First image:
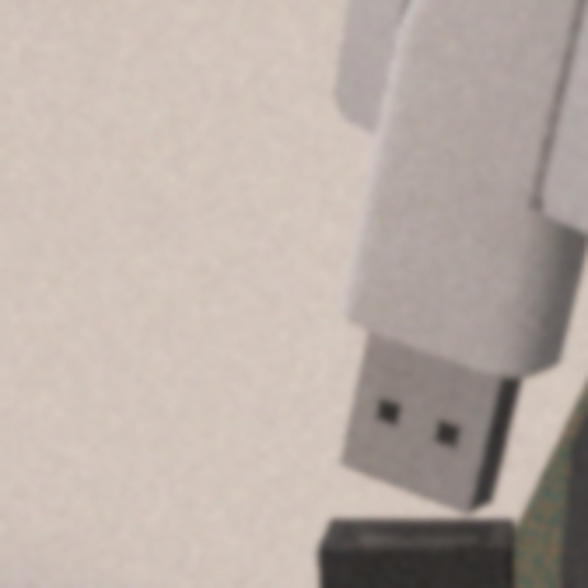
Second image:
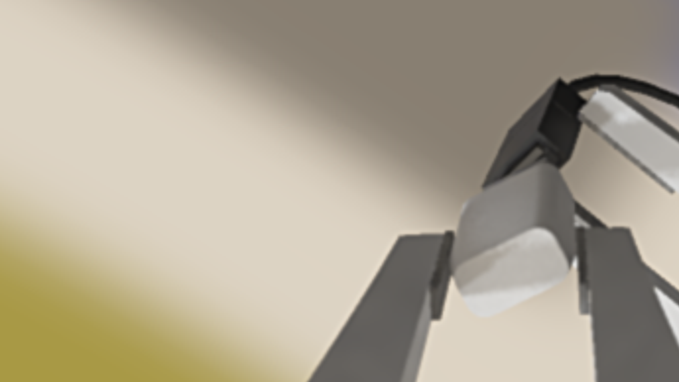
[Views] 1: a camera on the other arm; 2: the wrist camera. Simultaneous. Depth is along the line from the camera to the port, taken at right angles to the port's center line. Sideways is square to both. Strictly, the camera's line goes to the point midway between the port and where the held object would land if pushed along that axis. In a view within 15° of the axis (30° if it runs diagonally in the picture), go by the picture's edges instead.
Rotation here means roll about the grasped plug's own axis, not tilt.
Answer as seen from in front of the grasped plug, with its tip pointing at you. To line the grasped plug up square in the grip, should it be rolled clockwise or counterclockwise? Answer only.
counterclockwise
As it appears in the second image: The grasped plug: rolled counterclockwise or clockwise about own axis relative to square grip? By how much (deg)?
counterclockwise, 25°
